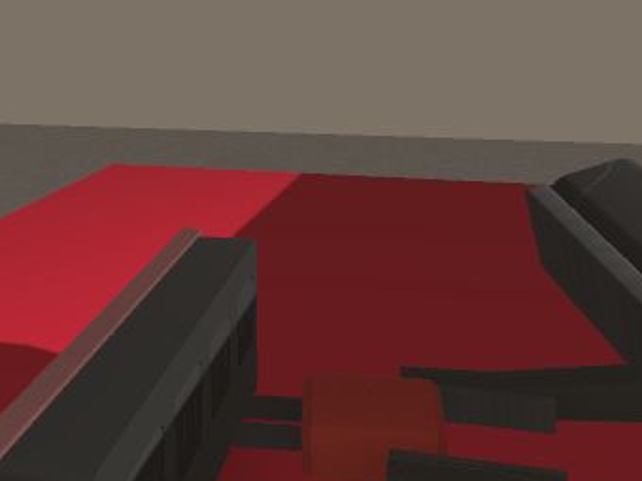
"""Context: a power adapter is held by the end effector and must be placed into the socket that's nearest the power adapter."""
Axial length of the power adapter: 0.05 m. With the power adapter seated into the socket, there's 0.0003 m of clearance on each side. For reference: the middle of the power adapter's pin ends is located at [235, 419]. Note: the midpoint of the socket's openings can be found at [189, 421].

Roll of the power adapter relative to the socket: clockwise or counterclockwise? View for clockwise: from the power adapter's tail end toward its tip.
counterclockwise
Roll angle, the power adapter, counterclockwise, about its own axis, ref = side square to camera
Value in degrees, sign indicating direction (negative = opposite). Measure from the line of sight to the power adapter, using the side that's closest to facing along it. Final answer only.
+32
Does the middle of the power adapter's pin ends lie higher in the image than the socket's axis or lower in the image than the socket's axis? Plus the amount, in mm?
higher, 1.8 mm
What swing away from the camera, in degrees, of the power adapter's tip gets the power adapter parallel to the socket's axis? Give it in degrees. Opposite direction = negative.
+5
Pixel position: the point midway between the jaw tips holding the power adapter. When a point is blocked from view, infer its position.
[393, 431]
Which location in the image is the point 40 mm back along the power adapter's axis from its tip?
[400, 430]
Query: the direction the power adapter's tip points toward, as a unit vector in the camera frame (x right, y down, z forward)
[-0.97, 0.00, 0.24]
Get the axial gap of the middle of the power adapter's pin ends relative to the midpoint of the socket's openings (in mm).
12.0 mm
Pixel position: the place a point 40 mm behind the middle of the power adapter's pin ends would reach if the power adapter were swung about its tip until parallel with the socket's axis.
[400, 438]
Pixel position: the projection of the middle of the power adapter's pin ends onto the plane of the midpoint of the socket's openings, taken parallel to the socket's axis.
[189, 414]
